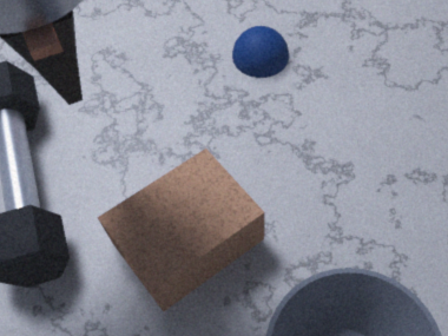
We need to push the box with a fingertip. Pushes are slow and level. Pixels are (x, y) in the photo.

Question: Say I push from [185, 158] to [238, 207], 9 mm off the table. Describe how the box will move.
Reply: It slides, and turns clockwise by about 40° (seen from above).
